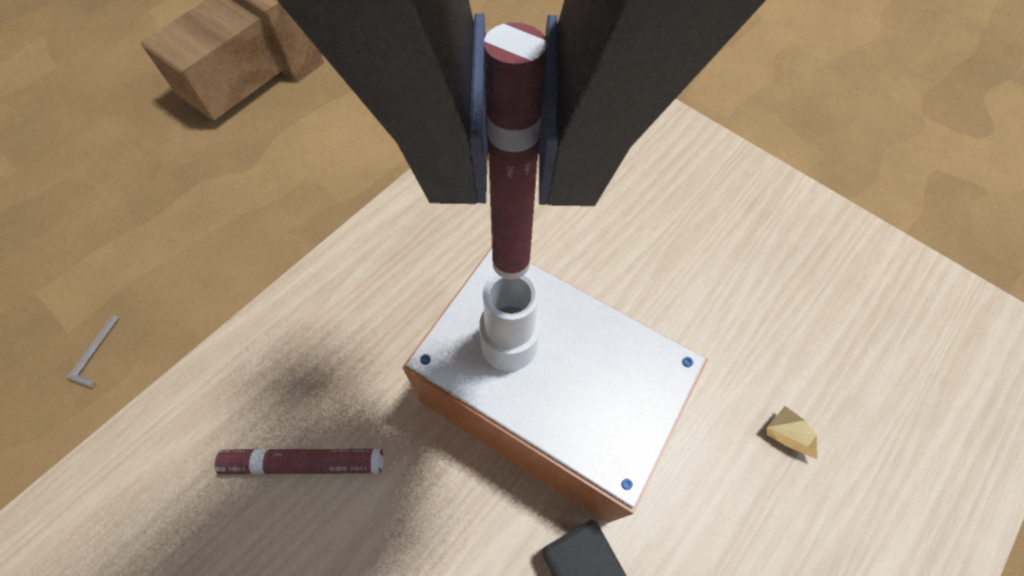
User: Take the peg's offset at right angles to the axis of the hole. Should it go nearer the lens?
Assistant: No
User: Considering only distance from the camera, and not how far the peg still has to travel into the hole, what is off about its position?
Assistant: It is too close to the camera
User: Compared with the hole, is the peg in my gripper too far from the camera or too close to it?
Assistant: It's too close to the camera.
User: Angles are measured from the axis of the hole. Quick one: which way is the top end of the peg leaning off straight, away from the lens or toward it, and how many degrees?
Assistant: Away from the lens, 3°
